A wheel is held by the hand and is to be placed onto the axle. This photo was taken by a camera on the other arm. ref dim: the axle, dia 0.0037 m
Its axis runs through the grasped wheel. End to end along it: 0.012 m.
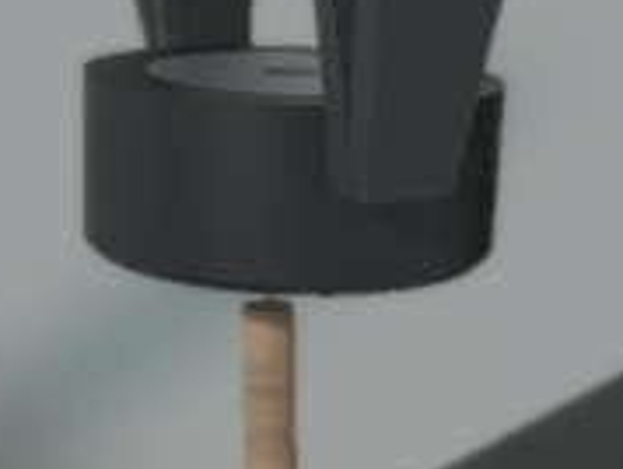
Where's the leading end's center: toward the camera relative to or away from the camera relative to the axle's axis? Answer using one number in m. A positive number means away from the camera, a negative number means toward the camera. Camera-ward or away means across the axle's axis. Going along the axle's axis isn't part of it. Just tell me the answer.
-0.001

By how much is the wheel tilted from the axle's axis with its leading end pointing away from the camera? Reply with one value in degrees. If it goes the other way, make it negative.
0

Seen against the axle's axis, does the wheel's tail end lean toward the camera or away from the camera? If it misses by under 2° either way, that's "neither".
neither

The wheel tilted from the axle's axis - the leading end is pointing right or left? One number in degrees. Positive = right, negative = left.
-3

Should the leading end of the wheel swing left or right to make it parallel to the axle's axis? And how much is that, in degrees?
right, 3°
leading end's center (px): (286, 246)
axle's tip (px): (268, 305)
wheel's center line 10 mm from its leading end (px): (292, 100)
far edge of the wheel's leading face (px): (285, 203)
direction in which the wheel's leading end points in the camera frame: [-0.04, 0.95, 0.32]
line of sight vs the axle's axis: 75°
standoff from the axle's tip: 0.004 m
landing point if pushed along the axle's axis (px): (287, 309)
